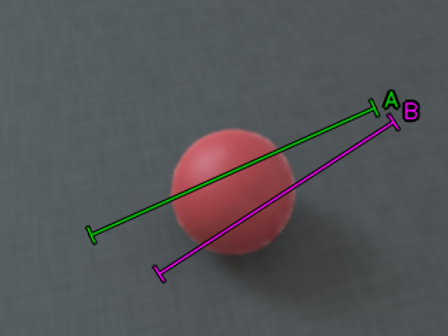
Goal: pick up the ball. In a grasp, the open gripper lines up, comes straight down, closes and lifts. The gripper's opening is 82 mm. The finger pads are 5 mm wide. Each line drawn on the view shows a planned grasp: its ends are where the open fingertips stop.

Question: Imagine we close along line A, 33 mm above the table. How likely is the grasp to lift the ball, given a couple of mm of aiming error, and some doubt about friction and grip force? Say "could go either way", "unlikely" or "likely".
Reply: unlikely
